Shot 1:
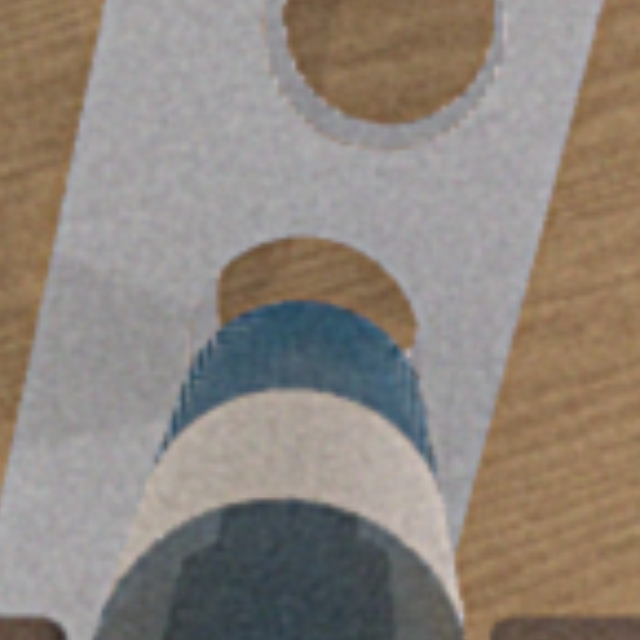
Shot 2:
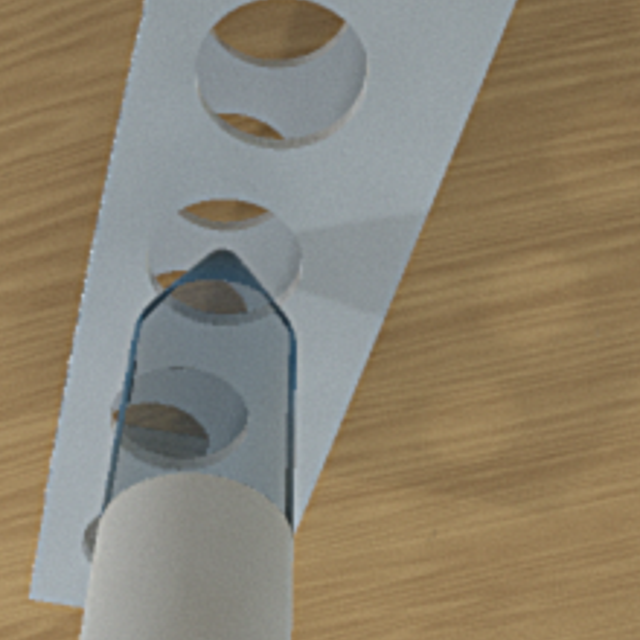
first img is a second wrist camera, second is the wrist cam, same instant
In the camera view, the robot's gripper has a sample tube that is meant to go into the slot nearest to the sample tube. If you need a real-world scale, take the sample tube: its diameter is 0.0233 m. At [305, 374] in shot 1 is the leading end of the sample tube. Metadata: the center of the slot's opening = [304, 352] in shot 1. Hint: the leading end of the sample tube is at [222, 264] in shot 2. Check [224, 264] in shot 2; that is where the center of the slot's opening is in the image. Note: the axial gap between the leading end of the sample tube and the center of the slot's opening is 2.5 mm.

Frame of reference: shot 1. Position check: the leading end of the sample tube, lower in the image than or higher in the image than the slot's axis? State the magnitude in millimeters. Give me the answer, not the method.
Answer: 2 mm lower

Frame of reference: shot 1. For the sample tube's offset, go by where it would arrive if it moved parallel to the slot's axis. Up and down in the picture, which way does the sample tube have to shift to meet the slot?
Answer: Up

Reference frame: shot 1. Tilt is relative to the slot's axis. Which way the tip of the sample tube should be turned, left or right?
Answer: It should be turned to the right.

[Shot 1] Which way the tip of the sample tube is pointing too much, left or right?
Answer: It points too much to the left.
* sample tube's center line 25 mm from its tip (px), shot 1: [300, 433]
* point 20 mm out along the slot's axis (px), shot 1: [292, 395]
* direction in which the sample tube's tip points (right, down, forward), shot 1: [-0.04, -0.24, 0.97]
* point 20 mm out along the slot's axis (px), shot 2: [222, 342]
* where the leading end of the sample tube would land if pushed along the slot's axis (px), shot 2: [222, 255]
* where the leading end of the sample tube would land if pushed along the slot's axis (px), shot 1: [306, 369]

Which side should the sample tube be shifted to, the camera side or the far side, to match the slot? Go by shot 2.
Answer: The far side, 2 mm.

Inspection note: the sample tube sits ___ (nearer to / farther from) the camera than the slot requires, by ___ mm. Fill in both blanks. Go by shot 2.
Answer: Nearer to, 2 mm
